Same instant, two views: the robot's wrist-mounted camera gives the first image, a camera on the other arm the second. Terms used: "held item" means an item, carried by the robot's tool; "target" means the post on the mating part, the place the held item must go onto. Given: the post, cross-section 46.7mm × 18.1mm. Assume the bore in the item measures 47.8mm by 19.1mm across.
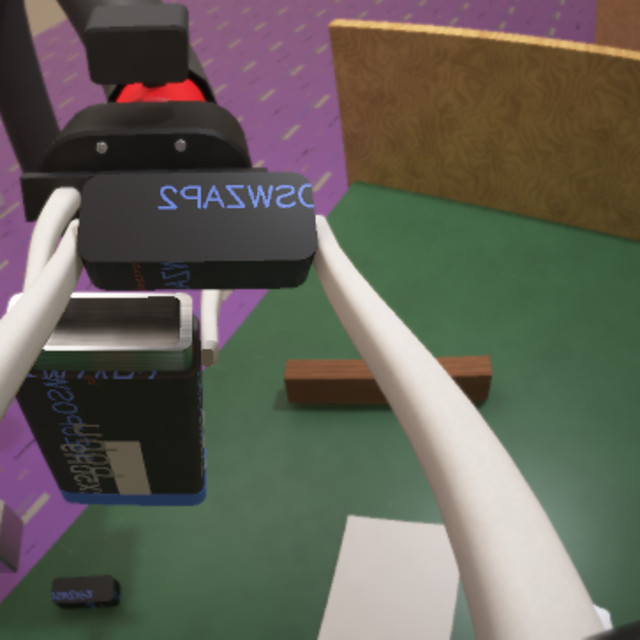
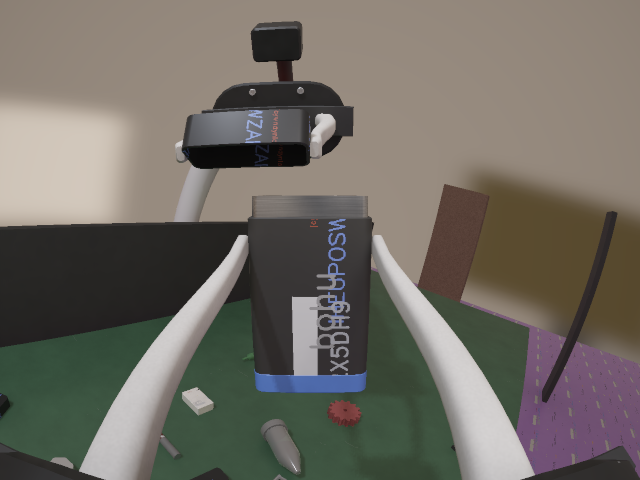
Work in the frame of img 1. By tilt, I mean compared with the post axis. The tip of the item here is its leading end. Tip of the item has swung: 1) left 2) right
2
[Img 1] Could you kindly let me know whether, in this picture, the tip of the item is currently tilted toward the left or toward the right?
The tip is tilted toward the right.
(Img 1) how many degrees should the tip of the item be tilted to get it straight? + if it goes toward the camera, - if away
+20°
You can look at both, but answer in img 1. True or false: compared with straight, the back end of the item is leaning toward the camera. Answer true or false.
true
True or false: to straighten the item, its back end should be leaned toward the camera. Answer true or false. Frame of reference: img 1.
false
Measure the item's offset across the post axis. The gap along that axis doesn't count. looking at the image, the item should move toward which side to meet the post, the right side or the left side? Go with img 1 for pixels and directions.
the left side
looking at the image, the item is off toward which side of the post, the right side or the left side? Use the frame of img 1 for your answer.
the right side
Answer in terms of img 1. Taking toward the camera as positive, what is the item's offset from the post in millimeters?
-5 mm
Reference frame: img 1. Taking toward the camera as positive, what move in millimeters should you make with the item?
5 mm
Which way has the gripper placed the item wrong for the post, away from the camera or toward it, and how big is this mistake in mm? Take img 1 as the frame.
Away from the camera, 5 mm.
